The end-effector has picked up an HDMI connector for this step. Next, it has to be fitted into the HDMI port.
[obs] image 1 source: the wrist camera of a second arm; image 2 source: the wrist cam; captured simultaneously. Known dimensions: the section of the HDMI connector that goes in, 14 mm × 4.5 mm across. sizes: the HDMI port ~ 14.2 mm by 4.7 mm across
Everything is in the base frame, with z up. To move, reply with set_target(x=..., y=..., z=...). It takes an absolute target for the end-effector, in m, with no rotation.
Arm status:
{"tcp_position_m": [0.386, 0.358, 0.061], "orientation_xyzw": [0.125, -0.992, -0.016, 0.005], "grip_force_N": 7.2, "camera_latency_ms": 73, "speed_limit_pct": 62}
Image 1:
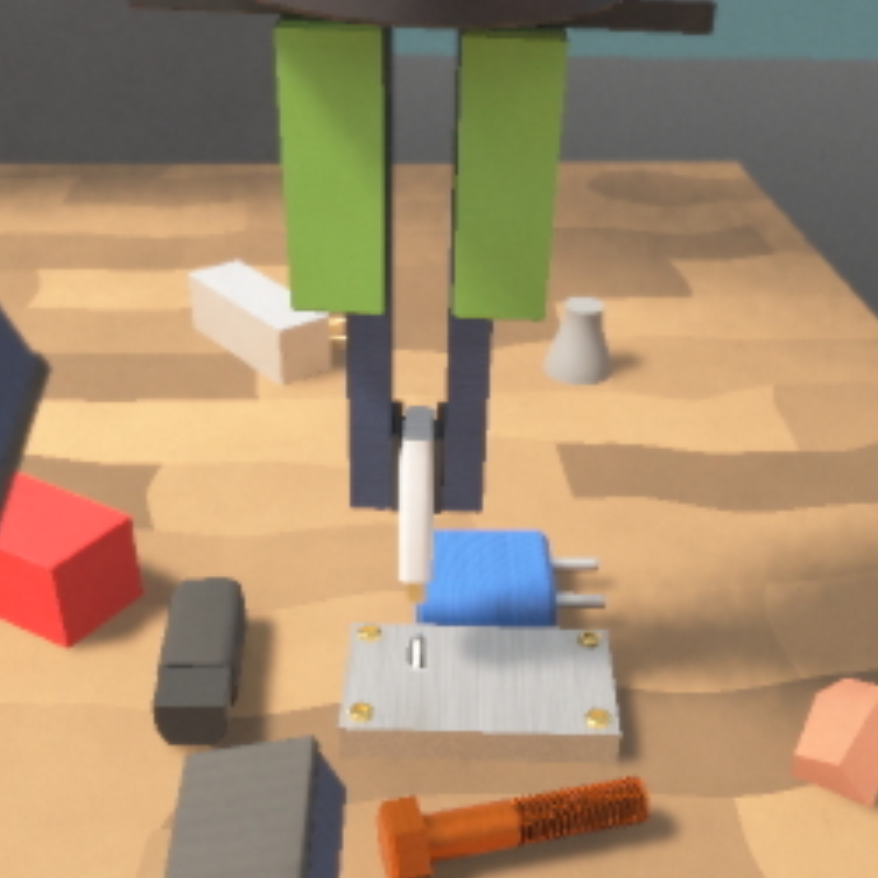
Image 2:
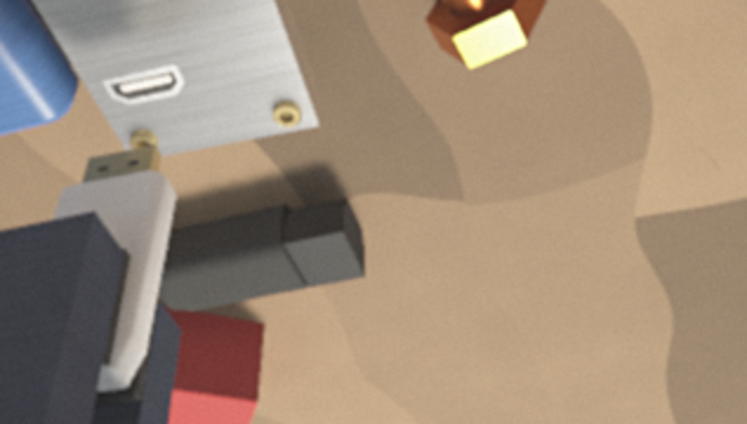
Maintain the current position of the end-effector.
set_target(x=0.386, y=0.358, z=0.061)

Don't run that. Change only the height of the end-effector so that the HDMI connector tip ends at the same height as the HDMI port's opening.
set_target(x=0.386, y=0.358, z=0.039)
